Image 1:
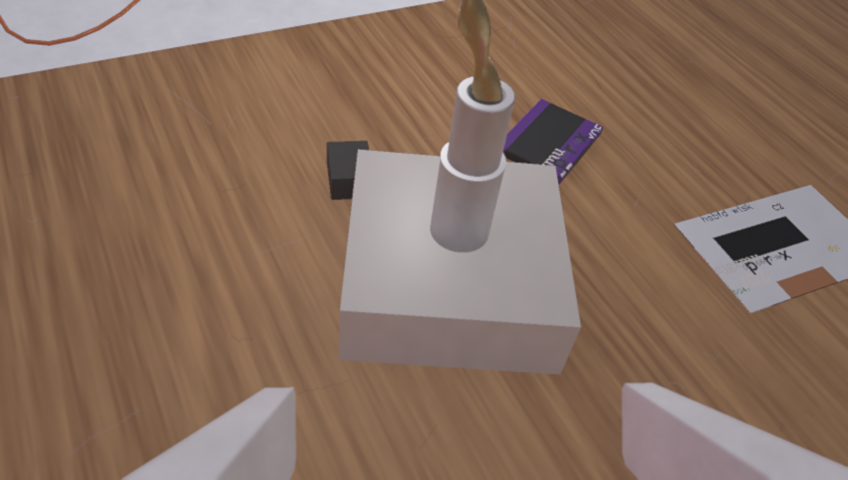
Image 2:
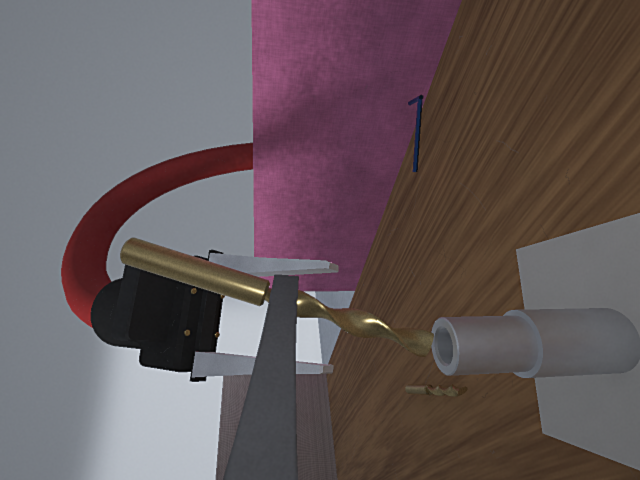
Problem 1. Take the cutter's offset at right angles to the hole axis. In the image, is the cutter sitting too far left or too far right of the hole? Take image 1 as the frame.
Right

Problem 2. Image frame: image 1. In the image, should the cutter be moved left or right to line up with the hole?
Left

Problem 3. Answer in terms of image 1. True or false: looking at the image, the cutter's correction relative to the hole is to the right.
False

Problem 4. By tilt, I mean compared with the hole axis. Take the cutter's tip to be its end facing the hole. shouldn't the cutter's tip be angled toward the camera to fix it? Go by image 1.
yes

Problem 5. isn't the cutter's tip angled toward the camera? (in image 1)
no

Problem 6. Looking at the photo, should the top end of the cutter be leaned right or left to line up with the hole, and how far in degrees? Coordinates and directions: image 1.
Right, 18°

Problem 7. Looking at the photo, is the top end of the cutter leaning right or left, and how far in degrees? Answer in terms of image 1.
Left, 18°

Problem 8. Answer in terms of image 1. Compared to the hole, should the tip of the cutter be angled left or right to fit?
Left.

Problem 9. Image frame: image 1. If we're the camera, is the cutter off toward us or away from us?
toward us
